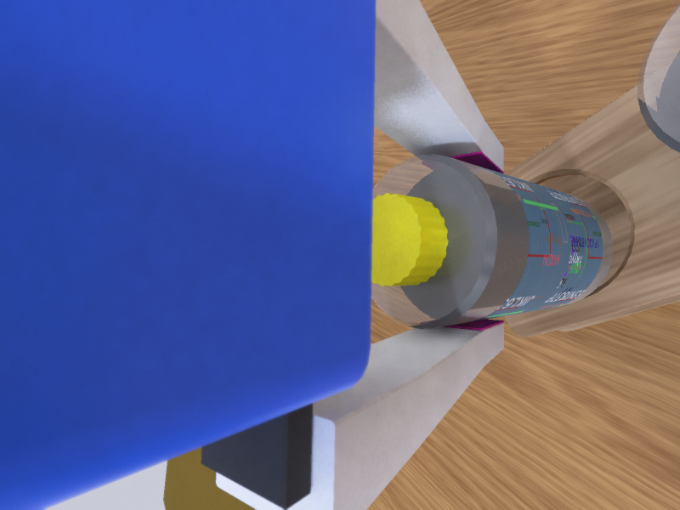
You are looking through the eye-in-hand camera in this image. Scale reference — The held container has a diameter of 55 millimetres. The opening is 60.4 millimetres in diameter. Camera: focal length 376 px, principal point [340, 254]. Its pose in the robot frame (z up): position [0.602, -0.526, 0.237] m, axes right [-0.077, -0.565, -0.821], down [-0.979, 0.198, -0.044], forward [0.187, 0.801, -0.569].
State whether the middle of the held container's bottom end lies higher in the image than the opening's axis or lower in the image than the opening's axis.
Lower

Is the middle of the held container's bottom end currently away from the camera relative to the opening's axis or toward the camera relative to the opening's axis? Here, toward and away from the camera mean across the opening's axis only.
Away

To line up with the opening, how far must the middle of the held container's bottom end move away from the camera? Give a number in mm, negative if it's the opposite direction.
-1

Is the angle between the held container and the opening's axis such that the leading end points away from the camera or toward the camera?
Away

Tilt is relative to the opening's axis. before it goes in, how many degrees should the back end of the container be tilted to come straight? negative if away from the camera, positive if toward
-5°

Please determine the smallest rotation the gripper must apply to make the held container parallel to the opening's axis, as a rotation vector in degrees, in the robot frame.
[-4, 2, 0]

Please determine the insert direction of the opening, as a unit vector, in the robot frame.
[0.00, 0.00, -1.00]

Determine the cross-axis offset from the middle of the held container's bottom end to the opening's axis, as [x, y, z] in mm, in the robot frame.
[6.4, -3.6, 0.0]

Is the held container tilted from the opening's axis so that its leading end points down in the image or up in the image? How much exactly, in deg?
Up, 1°

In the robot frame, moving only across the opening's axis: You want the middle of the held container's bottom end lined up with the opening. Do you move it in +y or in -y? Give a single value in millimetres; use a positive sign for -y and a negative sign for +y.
4

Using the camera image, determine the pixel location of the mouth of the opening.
[554, 235]

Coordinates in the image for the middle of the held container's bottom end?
[547, 249]

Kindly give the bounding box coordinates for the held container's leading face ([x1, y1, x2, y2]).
[497, 197, 609, 302]

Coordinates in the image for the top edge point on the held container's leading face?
[556, 197]

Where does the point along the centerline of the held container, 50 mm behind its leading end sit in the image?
[494, 246]

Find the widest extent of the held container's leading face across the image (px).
112 px

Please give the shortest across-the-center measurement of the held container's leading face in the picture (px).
104 px

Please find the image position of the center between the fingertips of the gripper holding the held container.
[476, 247]

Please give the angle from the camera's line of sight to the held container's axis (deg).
22°

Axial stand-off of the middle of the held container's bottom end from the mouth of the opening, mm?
2 mm

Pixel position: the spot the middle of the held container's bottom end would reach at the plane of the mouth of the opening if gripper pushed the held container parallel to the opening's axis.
[549, 250]

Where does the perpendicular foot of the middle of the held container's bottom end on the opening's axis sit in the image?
[552, 235]
